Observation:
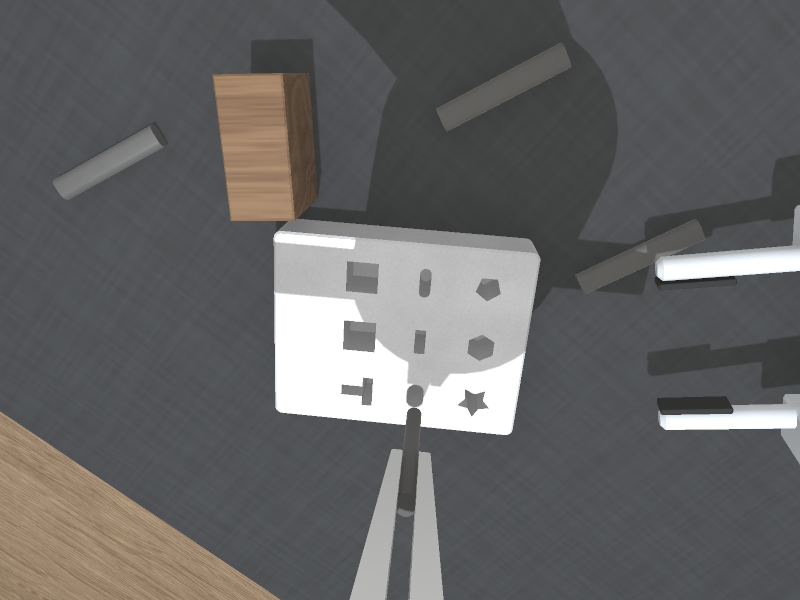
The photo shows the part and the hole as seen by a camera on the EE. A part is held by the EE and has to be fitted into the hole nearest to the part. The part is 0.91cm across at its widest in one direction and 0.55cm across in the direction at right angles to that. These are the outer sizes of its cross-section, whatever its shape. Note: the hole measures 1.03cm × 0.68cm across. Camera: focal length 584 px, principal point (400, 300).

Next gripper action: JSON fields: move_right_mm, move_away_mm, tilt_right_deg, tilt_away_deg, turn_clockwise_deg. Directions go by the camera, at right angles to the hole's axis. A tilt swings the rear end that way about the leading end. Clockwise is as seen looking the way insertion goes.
{"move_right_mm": -0.3, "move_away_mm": -0.3, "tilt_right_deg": 0, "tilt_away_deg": 0, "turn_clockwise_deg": 0}
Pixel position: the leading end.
(413, 417)
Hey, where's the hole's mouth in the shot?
(414, 396)
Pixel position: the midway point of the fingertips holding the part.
(410, 460)
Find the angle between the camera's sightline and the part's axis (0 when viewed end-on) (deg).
33
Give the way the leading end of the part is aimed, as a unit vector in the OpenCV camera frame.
[0.07, -0.36, 0.93]
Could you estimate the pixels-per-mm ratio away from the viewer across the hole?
2.1
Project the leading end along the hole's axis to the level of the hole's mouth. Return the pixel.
(415, 397)
